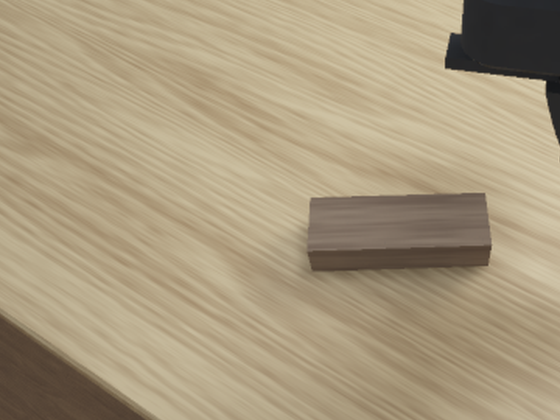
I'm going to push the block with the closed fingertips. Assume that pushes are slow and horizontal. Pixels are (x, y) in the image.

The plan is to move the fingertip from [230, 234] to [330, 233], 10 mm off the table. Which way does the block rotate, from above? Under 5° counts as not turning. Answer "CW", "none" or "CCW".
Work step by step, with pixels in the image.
In the image, it goes mostly right.
The center of mass is at [399, 231].
The push's line passes through the center of mass.
Pushing right, through the center of mass, slides it with almost no turn.
Answer: none
